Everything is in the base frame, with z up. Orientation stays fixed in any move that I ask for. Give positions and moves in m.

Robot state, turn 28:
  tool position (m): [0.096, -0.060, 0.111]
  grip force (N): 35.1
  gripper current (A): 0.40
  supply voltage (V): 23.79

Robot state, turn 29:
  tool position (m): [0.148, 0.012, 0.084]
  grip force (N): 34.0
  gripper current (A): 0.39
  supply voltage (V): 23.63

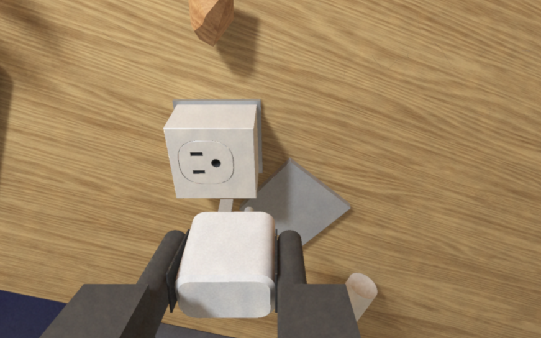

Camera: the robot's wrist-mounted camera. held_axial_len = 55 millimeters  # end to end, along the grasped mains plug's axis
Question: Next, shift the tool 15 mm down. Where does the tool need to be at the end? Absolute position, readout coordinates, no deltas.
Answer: [0.148, 0.012, 0.069]

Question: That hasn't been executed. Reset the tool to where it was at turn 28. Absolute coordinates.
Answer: [0.096, -0.060, 0.111]
